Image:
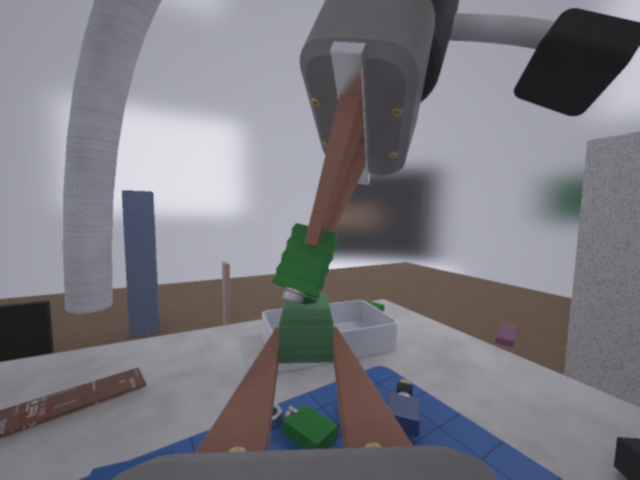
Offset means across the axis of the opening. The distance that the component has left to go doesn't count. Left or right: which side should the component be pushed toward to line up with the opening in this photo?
right
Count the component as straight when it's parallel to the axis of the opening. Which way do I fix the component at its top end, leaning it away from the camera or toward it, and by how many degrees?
Toward the camera, 20.8°
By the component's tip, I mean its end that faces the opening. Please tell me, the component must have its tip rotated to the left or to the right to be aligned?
To the right.
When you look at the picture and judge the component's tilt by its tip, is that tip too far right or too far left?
The tip is too far left.
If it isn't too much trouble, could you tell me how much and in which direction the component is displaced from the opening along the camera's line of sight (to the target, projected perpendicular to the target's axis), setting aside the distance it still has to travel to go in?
12.6 mm toward the camera
